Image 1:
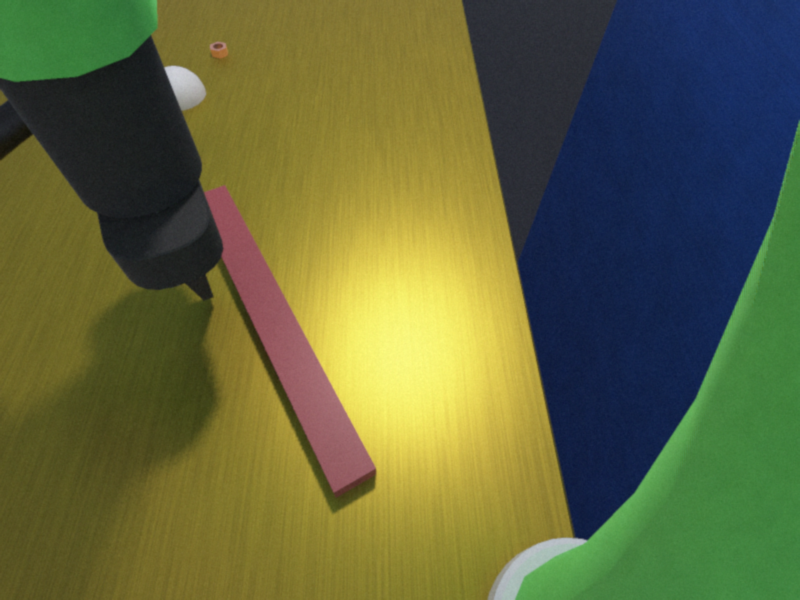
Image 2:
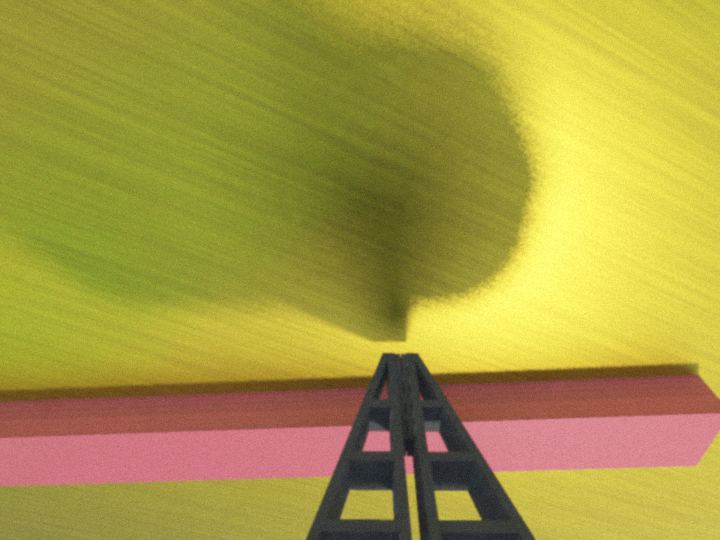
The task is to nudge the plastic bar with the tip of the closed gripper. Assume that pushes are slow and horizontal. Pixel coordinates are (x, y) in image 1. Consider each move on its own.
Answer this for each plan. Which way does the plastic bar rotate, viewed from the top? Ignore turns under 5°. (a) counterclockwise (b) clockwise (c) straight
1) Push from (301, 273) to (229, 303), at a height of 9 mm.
a
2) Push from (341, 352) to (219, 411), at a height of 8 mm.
b
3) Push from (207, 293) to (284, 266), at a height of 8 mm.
b
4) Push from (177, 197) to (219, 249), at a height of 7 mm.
c
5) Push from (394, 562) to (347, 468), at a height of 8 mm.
c
